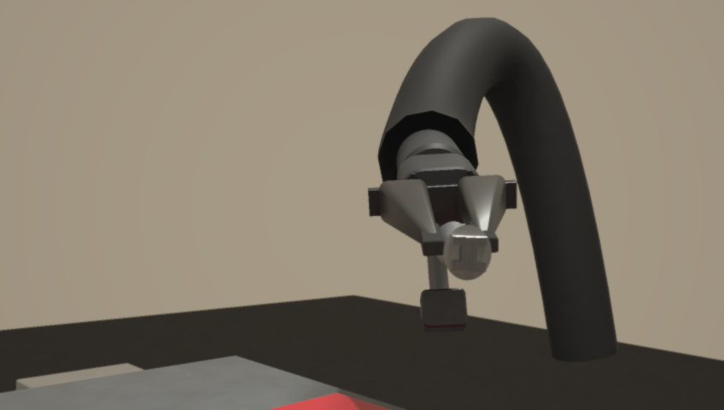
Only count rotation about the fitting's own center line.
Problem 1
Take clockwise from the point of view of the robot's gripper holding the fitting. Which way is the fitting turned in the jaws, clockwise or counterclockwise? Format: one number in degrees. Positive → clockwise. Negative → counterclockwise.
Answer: -5
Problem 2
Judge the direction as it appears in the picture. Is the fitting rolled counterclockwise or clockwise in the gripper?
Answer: Clockwise
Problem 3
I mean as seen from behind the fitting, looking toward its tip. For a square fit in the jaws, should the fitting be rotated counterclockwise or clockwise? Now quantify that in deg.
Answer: Clockwise, 5°
